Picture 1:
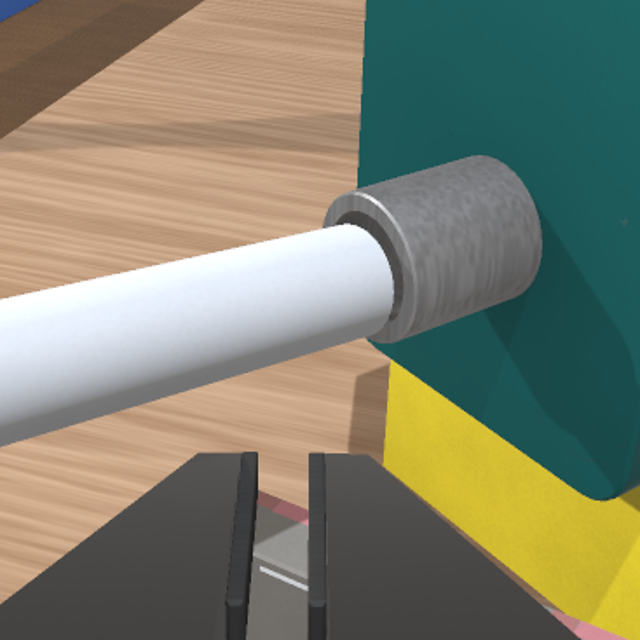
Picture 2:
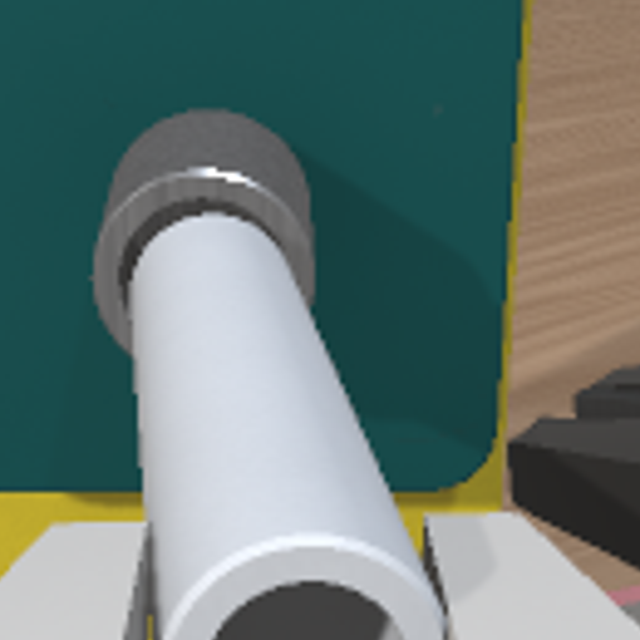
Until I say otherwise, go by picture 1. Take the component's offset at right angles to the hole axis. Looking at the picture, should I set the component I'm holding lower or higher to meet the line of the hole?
higher
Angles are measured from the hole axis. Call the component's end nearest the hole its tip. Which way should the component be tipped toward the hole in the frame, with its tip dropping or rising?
rising
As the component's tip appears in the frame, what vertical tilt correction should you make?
Tip tilted up
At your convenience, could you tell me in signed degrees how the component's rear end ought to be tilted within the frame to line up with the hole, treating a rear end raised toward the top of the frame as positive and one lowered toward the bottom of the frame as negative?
-3°
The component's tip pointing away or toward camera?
away
